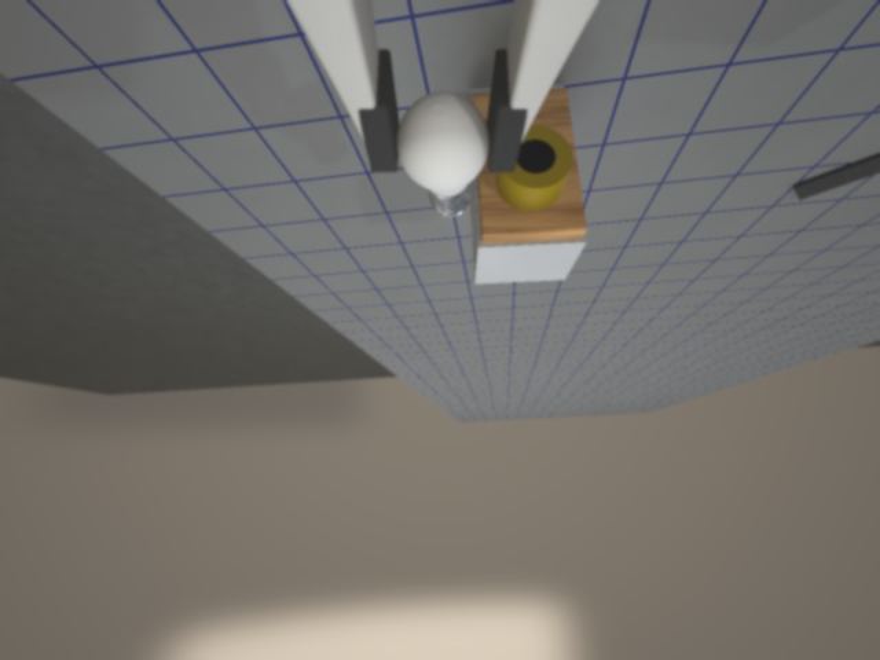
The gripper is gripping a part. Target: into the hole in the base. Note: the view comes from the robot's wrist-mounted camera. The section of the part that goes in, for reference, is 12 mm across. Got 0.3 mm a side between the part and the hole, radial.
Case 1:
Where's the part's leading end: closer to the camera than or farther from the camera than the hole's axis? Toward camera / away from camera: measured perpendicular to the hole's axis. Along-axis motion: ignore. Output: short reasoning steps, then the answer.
Leading end at (450, 200), hole at (535, 156)
Gap along the axis ≈ 0.5 mm
Pushed straight in, it lands at (450, 201)
Its miss has a component of 52.9 px closer to the camera
Scale that way ≈ 2.85 px/mm
Offset = 52.9 / 2.85 = 18.6 mm
Final answer: Closer
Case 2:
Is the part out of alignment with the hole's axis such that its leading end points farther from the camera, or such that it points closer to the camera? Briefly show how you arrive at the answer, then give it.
If it were straight, the part would be seen about 33° from end-on
It's seen about 31° from end-on
Its back end leans 33 - 31 = 2° closer to the camera, so its leading end points farther from the camera
Final answer: Farther
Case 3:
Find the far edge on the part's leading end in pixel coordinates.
(452, 183)
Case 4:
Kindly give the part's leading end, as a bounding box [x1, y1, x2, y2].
[431, 183, 469, 217]
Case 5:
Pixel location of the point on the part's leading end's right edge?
(469, 201)
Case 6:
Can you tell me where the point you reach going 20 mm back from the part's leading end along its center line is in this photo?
(444, 158)
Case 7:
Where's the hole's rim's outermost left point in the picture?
(515, 154)
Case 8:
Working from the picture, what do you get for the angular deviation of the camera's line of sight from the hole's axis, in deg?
38
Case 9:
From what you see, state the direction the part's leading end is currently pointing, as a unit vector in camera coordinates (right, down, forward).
[0.09, 0.25, 0.96]
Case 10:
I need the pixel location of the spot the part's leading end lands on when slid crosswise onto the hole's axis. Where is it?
(535, 155)
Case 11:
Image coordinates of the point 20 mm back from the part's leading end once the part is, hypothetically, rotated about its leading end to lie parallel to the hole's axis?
(448, 156)
